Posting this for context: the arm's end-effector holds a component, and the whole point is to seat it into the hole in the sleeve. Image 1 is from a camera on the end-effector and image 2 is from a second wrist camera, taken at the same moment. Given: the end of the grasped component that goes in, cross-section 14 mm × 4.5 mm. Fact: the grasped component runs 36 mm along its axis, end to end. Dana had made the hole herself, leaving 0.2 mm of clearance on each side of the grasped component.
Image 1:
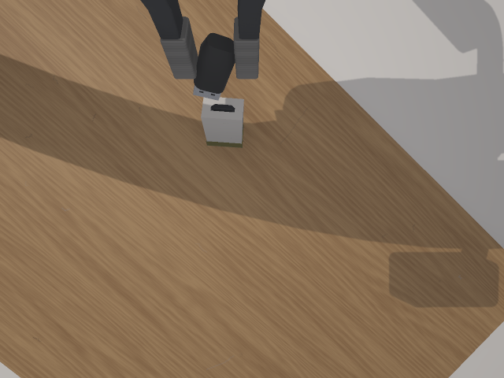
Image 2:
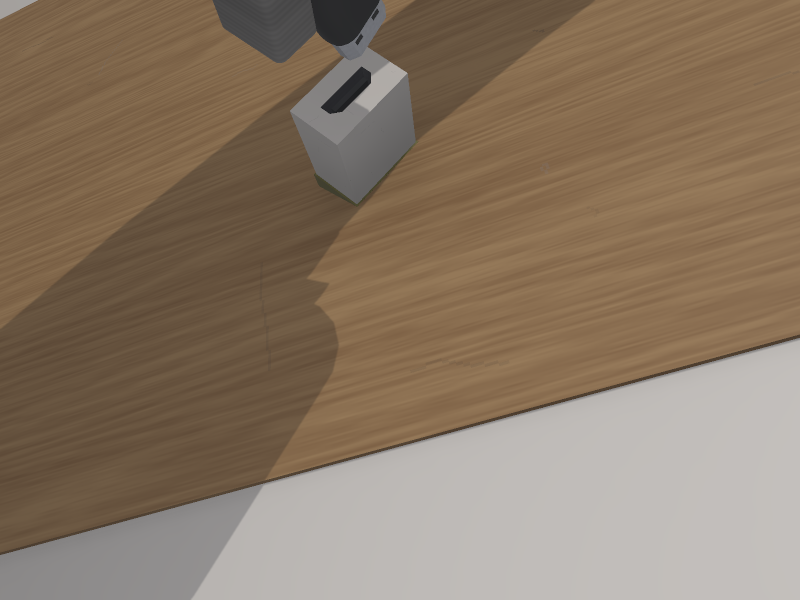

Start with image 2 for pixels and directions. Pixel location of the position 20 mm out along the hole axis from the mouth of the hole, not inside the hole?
x=332, y=28
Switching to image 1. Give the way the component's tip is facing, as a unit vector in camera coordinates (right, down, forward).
[-0.35, 0.25, 0.90]
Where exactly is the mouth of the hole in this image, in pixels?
x=222, y=108
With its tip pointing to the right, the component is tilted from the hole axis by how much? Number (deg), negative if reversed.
-17
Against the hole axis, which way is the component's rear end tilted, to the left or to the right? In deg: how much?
right, 17 deg
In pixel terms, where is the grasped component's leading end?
x=206, y=94
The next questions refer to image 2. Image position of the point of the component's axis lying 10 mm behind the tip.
x=348, y=7
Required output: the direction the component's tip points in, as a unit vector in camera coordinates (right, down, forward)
[0.28, 0.11, 0.95]
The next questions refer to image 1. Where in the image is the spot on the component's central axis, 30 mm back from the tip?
x=218, y=53
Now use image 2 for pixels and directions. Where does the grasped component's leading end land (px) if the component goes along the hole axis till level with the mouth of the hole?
x=372, y=67
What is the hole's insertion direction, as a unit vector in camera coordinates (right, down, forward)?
[0.07, 0.33, 0.94]
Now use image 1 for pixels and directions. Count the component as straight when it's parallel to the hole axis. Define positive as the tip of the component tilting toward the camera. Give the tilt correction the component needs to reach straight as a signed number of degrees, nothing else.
5
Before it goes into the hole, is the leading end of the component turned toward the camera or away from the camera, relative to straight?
away
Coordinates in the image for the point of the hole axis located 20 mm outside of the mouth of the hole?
x=220, y=83
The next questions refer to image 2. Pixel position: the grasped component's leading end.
x=366, y=32
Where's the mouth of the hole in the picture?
x=348, y=91
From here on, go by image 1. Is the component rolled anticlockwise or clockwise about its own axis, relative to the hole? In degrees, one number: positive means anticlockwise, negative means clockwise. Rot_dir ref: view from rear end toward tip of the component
3
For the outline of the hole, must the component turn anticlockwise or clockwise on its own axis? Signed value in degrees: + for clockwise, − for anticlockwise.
3
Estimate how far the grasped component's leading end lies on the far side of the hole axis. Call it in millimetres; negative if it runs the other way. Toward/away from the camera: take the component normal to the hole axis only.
1.7
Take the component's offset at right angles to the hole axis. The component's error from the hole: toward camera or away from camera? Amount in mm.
Away from camera, 1.7 mm.
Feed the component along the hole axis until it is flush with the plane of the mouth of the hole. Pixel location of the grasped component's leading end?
x=208, y=107
